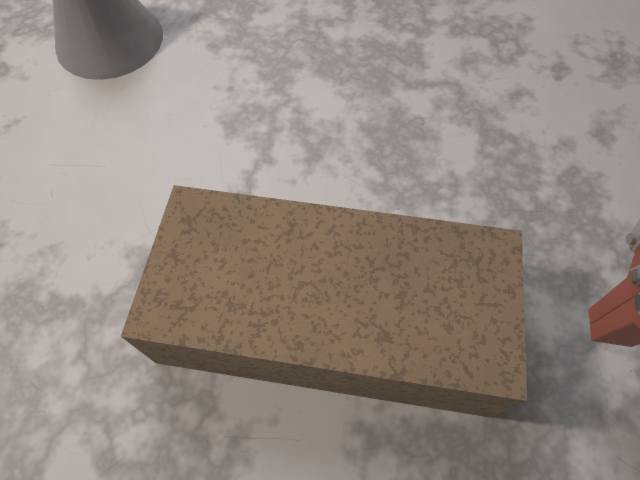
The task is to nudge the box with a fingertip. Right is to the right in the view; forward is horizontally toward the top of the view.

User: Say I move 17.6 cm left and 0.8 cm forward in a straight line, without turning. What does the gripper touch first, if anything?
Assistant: The box
